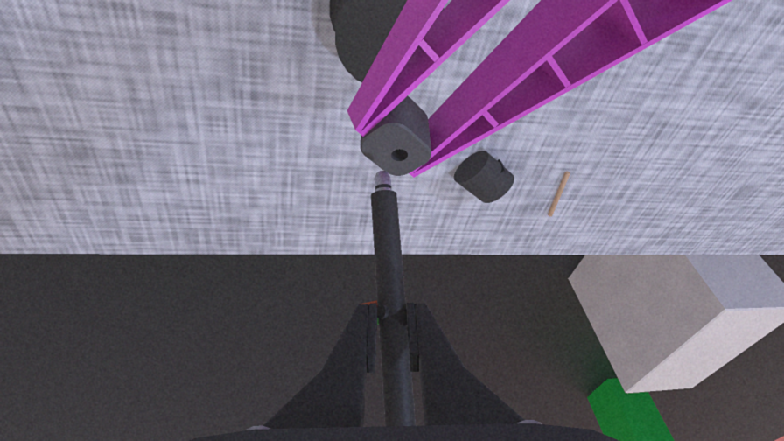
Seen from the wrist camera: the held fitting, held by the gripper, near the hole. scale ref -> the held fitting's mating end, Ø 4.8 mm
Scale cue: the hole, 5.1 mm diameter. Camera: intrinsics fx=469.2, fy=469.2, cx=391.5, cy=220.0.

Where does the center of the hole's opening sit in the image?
[399, 155]

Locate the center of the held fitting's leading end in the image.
[382, 172]

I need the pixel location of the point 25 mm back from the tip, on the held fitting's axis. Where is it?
[388, 256]

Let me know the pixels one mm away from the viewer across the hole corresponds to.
2.4

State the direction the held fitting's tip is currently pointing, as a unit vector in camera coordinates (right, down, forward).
[-0.07, -0.94, 0.32]

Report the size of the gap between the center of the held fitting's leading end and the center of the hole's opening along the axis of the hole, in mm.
7 mm

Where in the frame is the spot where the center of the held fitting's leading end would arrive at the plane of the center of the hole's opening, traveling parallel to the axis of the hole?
[381, 154]

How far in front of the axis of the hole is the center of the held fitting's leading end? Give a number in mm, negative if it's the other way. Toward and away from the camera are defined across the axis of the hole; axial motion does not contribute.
0

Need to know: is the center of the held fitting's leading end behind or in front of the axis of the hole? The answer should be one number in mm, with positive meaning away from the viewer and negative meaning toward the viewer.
0

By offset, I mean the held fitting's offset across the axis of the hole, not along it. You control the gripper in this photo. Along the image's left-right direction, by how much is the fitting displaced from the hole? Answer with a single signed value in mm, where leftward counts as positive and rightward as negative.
+5 mm

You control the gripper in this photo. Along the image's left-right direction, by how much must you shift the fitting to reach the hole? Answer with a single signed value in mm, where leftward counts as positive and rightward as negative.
-5 mm

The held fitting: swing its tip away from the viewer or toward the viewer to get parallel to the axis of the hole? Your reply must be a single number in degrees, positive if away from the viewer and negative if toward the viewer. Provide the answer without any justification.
19

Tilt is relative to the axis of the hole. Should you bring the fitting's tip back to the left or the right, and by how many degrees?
The right, 3°

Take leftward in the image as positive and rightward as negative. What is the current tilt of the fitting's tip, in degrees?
3°

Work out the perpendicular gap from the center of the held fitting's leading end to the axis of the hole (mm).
5 mm
